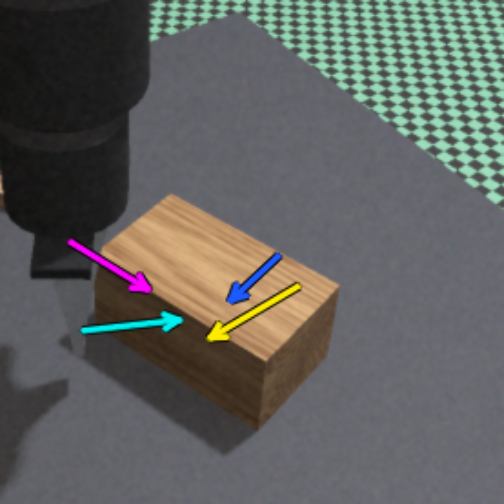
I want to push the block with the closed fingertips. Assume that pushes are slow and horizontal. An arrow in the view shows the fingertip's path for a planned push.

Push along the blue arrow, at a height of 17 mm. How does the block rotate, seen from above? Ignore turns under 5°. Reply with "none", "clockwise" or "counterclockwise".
none
